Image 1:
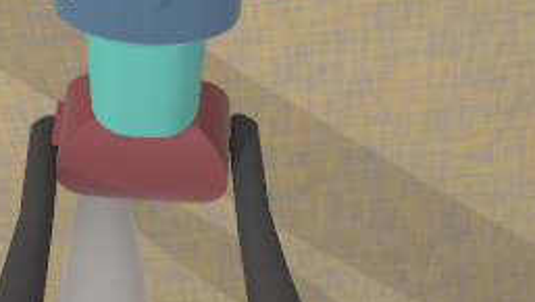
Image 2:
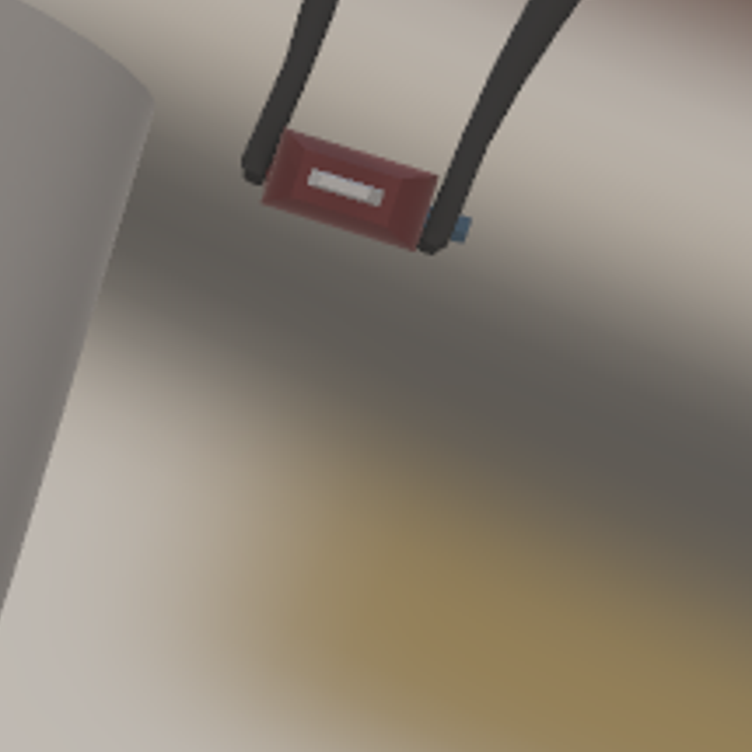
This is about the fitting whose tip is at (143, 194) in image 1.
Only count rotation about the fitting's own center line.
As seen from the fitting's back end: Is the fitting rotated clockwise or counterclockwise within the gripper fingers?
Clockwise

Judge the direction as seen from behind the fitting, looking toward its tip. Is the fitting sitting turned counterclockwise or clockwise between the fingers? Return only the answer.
Clockwise

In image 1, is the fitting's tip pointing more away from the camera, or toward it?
Away

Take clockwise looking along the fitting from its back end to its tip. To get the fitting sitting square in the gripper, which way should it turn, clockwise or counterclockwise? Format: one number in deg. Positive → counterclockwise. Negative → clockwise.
5

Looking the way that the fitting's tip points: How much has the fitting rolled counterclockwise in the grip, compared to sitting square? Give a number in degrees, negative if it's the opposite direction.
-5
